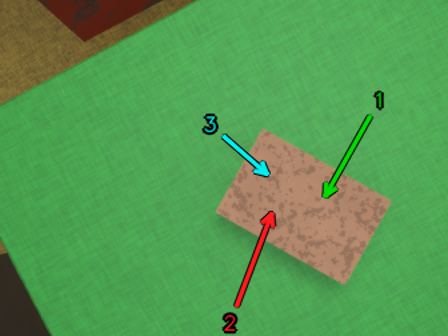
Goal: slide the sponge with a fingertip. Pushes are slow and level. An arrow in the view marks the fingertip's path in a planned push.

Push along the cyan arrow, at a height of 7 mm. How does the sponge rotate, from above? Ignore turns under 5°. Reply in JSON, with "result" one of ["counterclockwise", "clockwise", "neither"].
{"result": "neither"}
